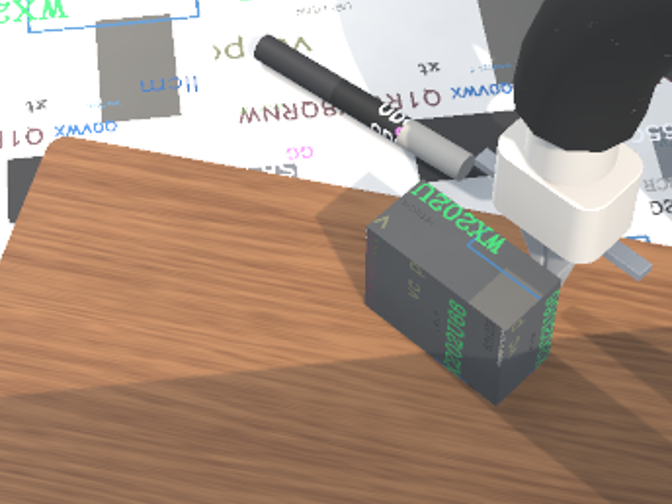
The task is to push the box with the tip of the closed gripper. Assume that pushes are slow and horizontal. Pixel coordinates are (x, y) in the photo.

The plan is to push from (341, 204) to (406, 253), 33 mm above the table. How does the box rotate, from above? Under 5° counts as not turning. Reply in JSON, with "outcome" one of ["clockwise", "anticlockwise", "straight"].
{"outcome": "straight"}
